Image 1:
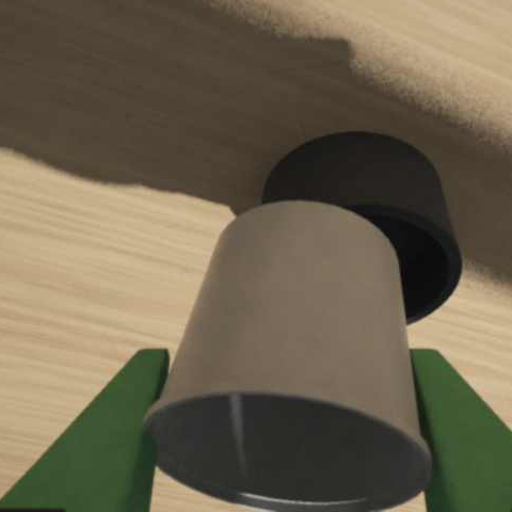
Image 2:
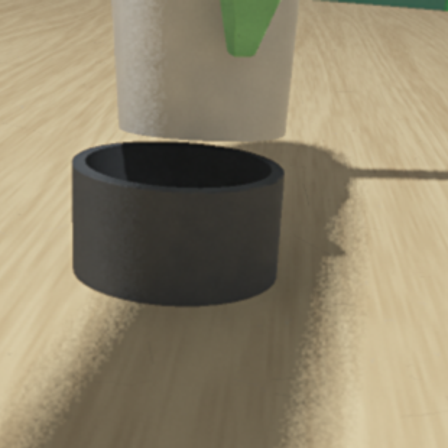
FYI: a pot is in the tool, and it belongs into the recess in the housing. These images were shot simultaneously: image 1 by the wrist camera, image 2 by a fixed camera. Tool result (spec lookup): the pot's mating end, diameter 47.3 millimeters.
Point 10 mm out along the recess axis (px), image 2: (180, 126)
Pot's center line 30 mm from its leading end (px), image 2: (205, 19)
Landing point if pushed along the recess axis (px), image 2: (201, 150)
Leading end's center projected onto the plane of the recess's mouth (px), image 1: (305, 251)

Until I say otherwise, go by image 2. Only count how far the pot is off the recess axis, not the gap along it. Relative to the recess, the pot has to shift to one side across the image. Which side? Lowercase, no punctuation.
left

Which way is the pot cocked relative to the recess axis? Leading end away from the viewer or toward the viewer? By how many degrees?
Toward, 4.5 degrees

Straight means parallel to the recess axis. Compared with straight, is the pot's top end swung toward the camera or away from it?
The top end is swung away from the camera.
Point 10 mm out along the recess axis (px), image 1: (359, 308)
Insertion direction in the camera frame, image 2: [-0.08, 0.91, 0.40]
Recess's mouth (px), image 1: (357, 278)
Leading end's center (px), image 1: (305, 268)
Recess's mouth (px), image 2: (179, 163)
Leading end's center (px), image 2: (202, 130)
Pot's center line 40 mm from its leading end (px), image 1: (287, 420)

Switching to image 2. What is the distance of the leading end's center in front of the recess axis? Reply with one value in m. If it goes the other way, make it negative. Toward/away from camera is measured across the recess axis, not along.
-0.017

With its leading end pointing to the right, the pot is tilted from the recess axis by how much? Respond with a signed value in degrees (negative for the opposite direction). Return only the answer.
1.1
